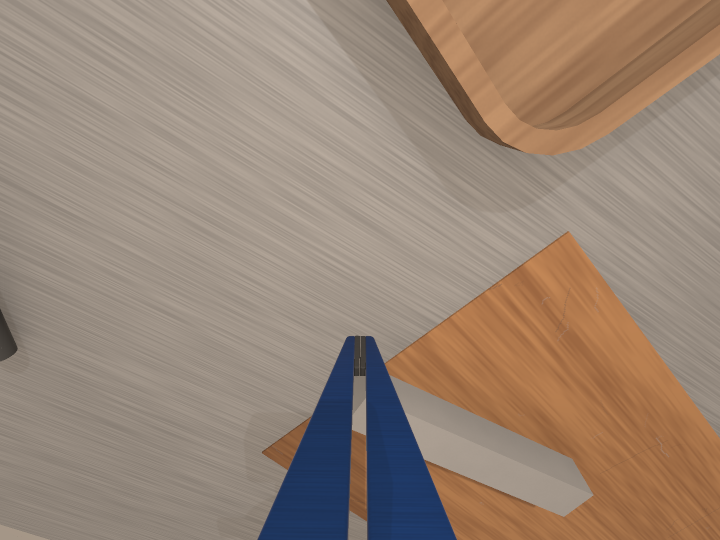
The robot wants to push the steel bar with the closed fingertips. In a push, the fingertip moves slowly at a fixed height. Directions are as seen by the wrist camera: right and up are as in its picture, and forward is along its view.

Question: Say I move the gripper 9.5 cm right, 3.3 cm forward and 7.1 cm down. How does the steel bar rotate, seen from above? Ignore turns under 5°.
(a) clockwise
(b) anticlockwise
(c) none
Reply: c

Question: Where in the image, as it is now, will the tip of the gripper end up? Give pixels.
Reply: (540, 461)
